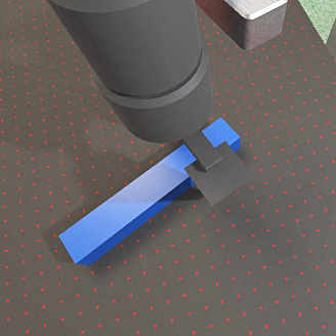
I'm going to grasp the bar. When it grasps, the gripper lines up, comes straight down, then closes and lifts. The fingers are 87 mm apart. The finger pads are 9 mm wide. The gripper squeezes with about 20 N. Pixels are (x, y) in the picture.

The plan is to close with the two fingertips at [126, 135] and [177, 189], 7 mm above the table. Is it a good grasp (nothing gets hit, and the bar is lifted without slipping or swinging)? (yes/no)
no
